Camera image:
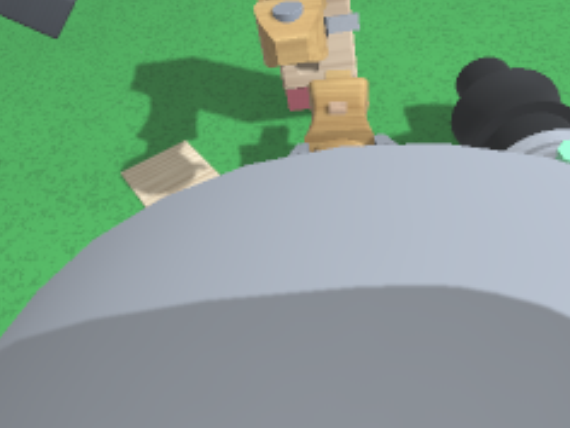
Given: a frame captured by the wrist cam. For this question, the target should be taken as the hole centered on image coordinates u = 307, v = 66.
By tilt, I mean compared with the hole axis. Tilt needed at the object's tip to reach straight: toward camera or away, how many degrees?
Toward, 4°
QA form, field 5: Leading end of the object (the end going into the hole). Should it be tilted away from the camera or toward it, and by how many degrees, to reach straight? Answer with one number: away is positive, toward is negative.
-4°
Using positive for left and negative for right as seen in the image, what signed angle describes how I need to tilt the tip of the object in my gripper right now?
3°
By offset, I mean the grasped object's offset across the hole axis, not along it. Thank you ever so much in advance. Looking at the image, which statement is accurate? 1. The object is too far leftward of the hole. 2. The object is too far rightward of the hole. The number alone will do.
2
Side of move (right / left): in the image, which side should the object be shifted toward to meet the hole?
Left
